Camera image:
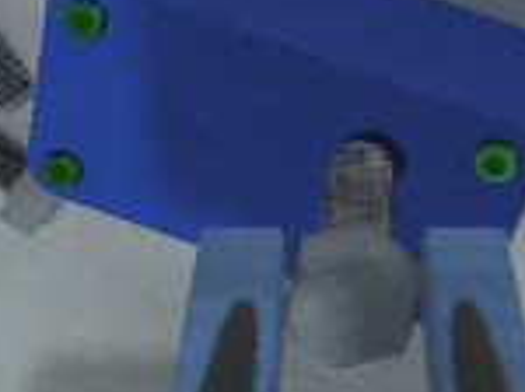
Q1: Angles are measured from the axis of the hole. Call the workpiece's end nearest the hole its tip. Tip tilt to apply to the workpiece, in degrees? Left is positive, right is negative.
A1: -7°
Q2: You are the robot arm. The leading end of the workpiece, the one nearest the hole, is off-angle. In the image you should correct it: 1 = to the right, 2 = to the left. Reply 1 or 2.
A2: 1
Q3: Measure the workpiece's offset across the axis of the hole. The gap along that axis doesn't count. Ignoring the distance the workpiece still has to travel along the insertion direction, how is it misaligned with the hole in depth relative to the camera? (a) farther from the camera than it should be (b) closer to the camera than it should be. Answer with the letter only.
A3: b
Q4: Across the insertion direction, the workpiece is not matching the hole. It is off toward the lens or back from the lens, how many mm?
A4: Toward the lens, 5.3 mm.
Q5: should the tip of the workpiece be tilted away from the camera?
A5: no
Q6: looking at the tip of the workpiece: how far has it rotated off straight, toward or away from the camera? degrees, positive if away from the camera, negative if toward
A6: +16°
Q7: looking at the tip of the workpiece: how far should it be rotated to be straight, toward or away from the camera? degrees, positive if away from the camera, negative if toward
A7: -16°
